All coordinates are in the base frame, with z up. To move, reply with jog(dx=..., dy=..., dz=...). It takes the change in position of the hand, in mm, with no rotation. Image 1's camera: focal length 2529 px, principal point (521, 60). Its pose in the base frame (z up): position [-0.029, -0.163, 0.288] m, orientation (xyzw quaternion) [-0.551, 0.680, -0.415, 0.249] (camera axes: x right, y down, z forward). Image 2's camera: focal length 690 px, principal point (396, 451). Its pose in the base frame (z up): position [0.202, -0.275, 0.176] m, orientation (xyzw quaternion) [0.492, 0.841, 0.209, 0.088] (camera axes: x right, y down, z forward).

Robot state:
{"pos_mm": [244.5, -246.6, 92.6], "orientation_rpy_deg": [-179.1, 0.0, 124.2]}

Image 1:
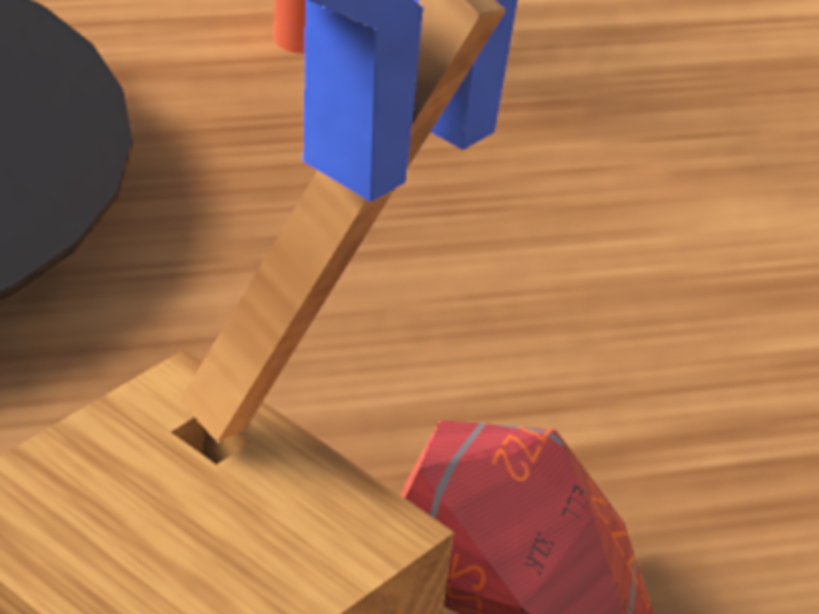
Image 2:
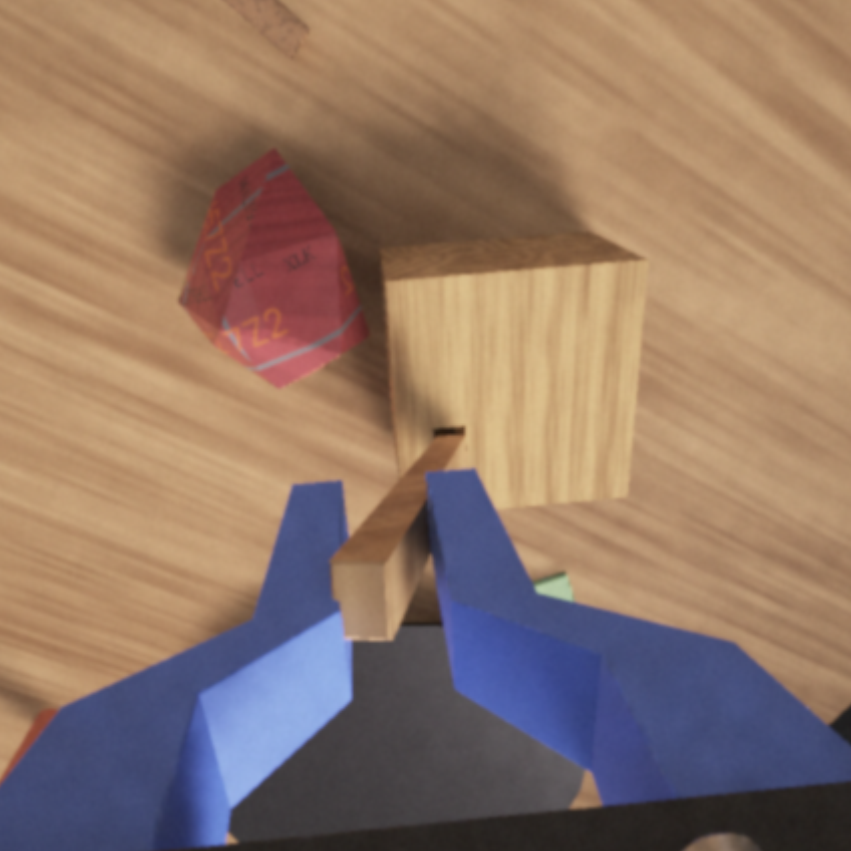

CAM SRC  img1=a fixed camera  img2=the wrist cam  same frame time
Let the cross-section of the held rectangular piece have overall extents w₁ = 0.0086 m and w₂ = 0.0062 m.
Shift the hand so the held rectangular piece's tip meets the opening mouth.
jog(dx=-0.1, dy=-0.1, dz=-3.9)

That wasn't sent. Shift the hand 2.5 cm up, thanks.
jog(dx=0.0, dy=0.0, dz=25.0)
